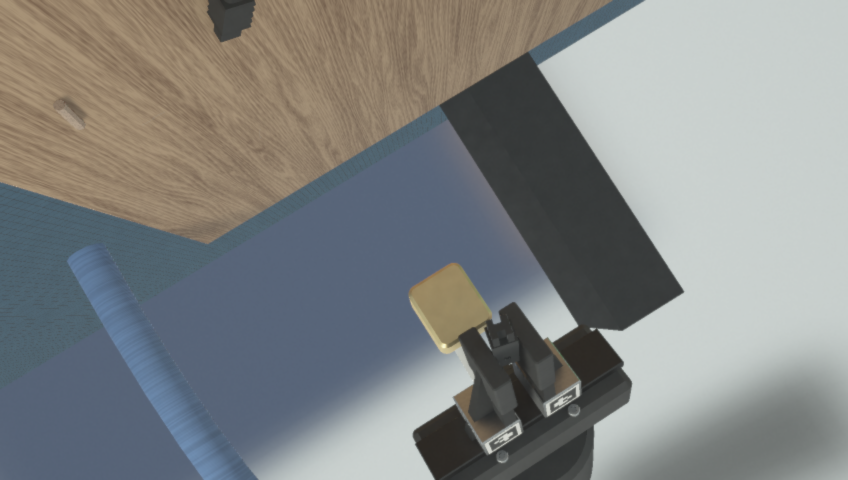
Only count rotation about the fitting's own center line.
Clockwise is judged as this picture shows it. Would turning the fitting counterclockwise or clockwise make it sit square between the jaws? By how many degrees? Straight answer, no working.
14.3° counterclockwise

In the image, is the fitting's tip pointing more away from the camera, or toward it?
toward

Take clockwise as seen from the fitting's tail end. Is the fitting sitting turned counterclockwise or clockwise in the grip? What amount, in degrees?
14.3° counterclockwise

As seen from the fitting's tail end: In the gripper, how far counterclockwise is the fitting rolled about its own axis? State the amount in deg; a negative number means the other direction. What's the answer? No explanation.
14.3

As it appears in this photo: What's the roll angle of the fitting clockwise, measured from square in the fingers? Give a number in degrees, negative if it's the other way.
14.3
